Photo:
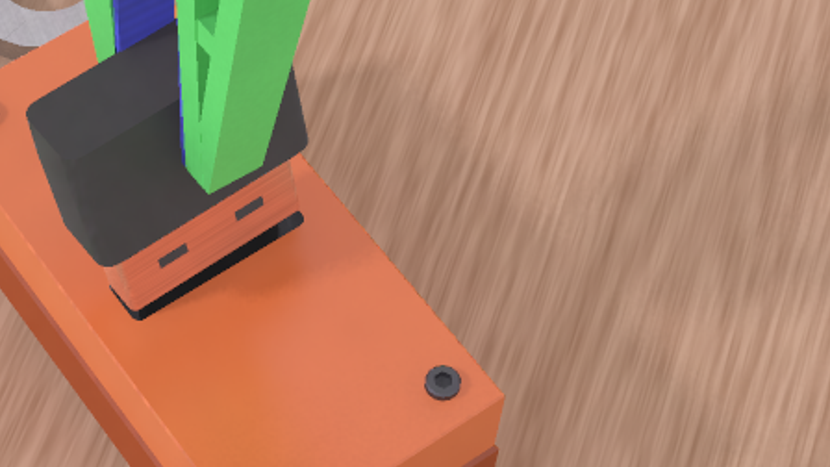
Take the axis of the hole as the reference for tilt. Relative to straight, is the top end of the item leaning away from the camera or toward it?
It leans 9 degrees away from the camera.
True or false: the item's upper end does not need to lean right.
false
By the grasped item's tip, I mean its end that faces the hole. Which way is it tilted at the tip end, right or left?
right
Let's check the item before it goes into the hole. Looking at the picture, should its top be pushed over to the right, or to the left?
Right
